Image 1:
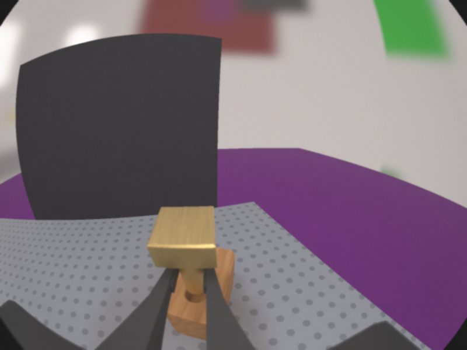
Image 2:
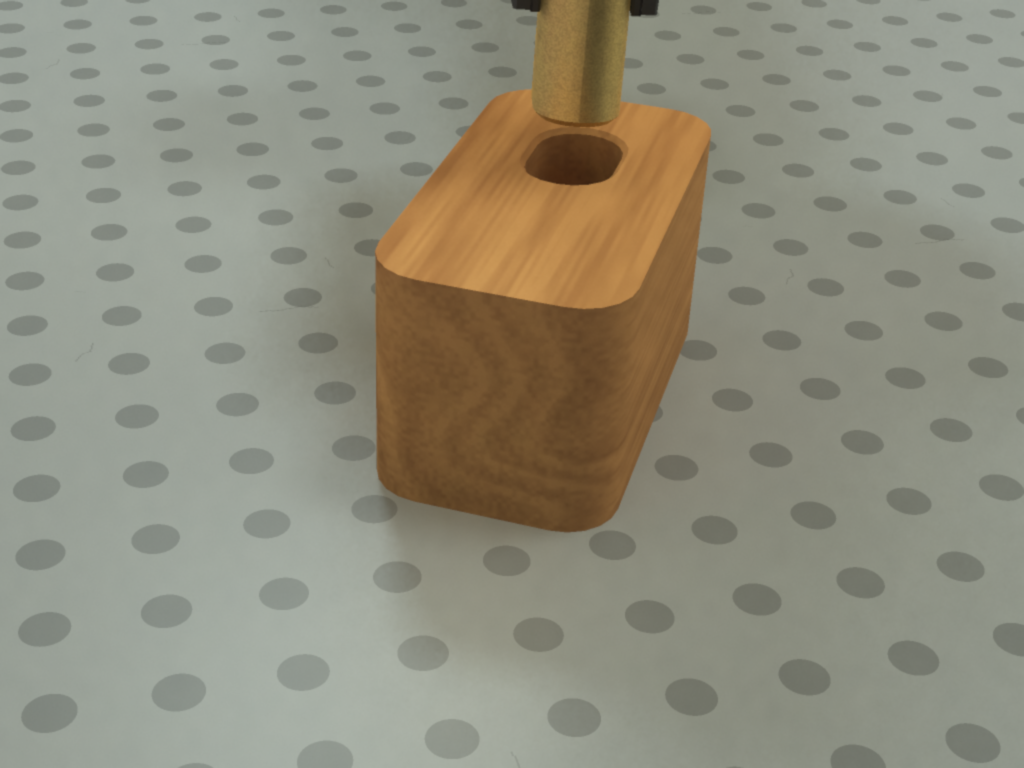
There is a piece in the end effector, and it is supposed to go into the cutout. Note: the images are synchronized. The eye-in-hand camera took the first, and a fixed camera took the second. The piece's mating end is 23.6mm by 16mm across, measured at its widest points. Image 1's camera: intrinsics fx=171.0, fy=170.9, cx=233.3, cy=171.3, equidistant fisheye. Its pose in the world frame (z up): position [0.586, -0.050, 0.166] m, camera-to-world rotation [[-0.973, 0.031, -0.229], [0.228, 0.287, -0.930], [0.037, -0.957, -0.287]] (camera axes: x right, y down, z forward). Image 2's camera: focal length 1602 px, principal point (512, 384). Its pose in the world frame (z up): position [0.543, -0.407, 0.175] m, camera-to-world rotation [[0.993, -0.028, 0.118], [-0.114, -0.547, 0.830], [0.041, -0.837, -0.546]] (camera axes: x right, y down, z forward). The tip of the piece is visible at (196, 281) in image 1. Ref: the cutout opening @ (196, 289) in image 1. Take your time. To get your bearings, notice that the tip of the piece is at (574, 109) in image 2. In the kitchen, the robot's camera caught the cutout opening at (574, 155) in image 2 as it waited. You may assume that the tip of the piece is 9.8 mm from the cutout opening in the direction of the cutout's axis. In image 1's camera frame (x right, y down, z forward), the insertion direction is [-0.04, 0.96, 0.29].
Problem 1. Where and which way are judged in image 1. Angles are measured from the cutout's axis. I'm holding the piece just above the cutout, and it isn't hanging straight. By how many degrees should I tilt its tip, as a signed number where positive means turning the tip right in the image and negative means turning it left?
-2.6°
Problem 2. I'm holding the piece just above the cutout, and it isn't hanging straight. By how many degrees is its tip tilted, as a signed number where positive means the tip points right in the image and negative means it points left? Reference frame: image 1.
2.6°
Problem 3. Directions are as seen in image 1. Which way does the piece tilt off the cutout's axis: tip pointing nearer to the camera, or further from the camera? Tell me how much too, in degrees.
further, 5.9°
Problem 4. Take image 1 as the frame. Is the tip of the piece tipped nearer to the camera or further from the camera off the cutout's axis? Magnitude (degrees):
further, 5.9°
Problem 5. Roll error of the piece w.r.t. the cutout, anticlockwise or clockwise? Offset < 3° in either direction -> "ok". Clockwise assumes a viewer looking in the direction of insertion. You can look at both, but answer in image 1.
anticlockwise
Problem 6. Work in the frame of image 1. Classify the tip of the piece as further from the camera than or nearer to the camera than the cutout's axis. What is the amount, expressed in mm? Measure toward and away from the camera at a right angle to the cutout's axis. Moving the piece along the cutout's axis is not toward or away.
further, 1.0 mm
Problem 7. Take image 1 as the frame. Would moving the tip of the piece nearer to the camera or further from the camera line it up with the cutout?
nearer
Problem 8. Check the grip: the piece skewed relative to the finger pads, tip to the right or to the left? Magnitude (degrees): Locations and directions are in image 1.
right, 1.0°
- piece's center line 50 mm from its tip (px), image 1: (185, 237)
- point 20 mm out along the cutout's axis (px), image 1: (194, 274)
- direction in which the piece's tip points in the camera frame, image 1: [-0.02, 0.92, 0.39]
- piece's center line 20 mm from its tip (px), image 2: (583, 2)
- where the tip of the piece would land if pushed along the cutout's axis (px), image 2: (571, 157)
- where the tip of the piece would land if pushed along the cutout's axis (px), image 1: (197, 288)
